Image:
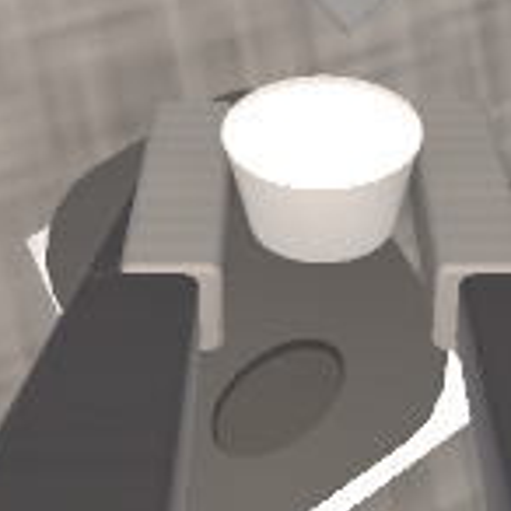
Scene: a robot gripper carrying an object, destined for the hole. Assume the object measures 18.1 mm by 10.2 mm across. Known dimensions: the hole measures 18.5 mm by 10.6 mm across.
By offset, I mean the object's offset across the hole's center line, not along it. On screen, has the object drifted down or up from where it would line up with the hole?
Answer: Up
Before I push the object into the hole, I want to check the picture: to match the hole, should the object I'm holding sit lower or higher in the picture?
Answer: lower
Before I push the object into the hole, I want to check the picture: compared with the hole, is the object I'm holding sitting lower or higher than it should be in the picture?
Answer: higher
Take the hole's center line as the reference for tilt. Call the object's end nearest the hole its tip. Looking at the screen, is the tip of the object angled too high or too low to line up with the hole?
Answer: Too high
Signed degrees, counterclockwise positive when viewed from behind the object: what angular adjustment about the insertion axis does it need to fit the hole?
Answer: +31
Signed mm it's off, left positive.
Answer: -5.5 mm
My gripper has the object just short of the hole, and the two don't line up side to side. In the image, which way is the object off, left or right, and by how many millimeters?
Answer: Right, 5.5 mm
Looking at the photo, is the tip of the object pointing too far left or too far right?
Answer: It's pointing too far right.
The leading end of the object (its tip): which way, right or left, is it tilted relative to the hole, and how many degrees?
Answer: Right, 2°
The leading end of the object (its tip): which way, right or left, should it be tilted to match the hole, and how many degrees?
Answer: Left, 2°
